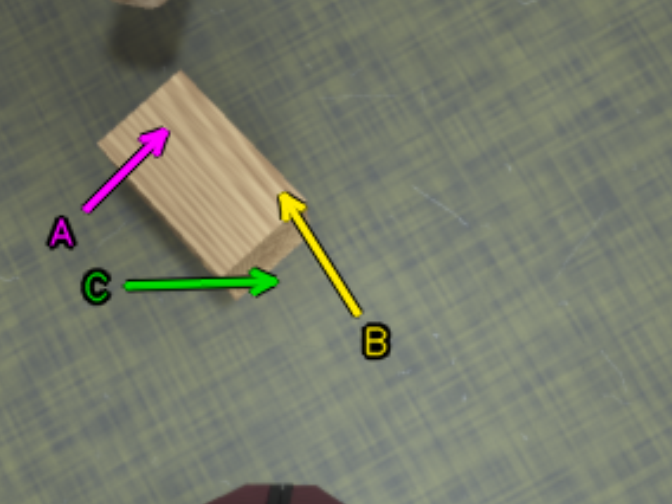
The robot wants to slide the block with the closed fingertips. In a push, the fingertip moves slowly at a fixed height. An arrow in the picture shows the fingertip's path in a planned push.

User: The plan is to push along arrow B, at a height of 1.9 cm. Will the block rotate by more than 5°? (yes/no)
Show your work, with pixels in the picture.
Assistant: The push goes from (357, 313) to (283, 196).
In the picture, it goes mostly up.
The center of mass is at (210, 191). Projected to the push's height, it's at (207, 186).
The push's line passes right of the center of mass.
Pushing up, right of the center of mass, turns it counterclockwise.
Answer: yes
